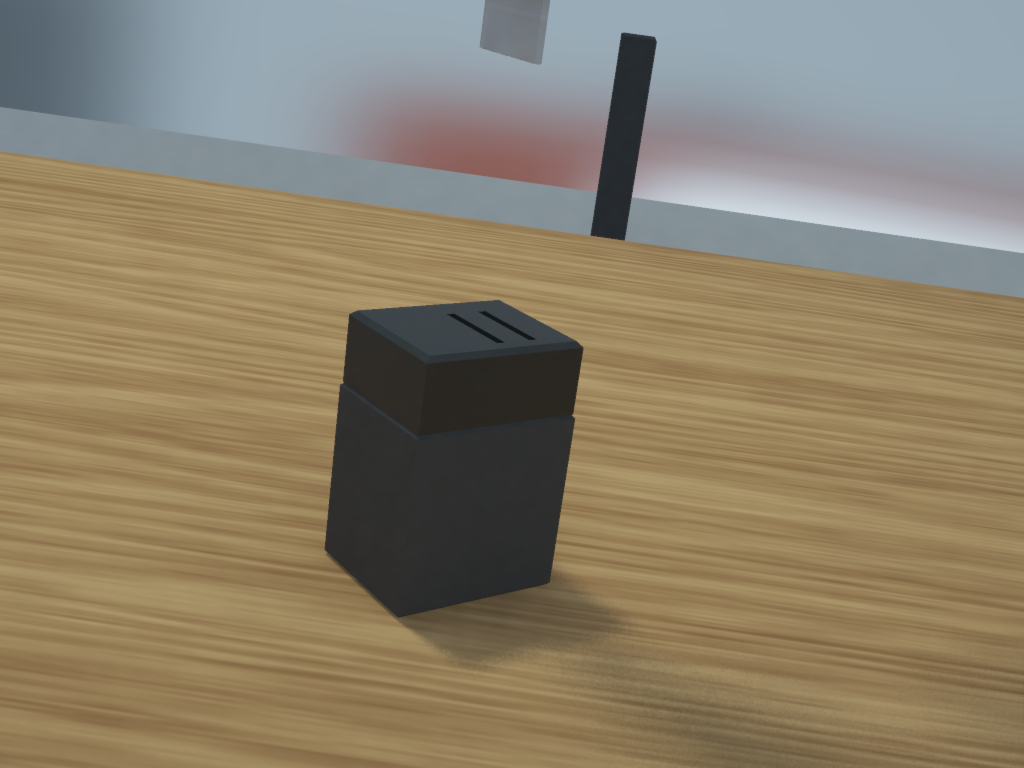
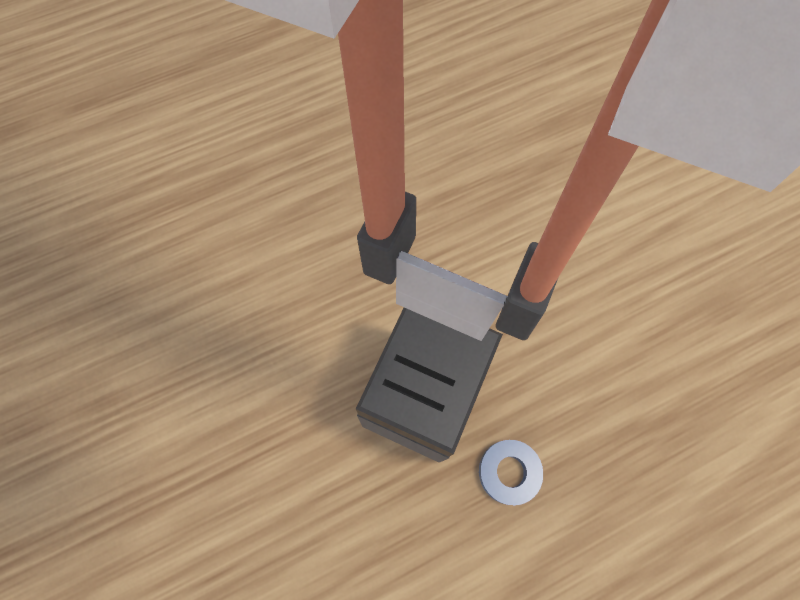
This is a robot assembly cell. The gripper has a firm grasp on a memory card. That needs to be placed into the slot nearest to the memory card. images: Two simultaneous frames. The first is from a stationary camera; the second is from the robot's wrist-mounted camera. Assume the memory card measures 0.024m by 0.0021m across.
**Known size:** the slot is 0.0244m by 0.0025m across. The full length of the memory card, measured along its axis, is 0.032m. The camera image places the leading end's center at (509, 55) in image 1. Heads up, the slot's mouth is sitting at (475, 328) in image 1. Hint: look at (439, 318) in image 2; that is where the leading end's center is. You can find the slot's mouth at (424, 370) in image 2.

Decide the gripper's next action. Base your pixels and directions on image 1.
It's lined up and straight, so push it straight in.
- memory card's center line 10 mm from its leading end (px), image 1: (515, 14)
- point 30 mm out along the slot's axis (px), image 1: (489, 218)
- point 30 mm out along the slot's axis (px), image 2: (429, 353)
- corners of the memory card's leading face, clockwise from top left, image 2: (399, 296), (484, 334), (481, 341), (395, 303)
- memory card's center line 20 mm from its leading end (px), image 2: (446, 294)
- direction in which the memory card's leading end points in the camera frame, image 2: [-0.03, 0.31, 0.95]
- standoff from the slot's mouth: 71.3 mm
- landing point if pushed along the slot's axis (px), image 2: (424, 370)
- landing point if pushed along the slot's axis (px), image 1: (475, 328)
